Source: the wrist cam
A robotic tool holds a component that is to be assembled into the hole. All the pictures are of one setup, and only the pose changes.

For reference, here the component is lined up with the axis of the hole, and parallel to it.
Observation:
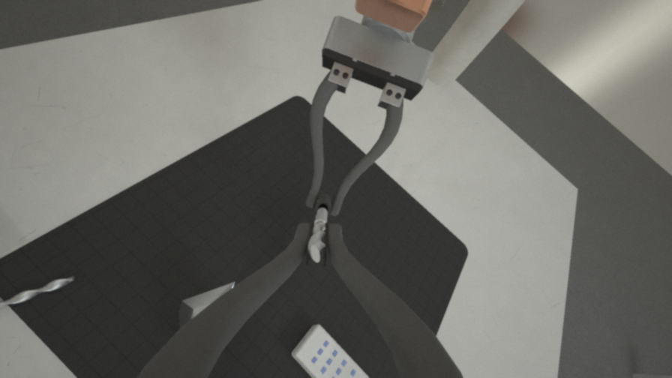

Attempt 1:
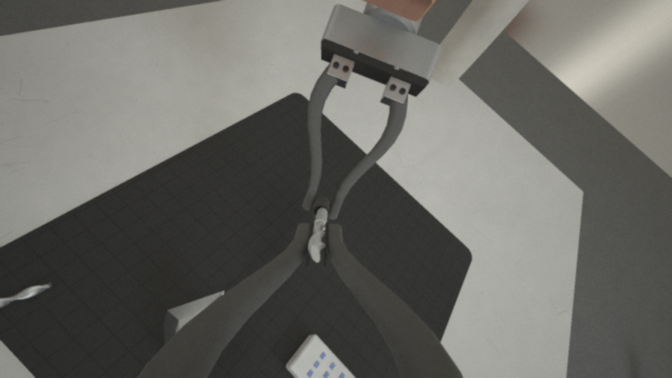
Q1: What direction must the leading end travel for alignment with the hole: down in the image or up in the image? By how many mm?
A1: 0.4 mm up
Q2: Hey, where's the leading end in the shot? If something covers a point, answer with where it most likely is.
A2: (322, 212)
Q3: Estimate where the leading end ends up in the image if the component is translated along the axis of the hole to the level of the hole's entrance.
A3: (322, 212)
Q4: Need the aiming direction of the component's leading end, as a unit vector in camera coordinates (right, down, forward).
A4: [0.00, -0.12, 0.99]
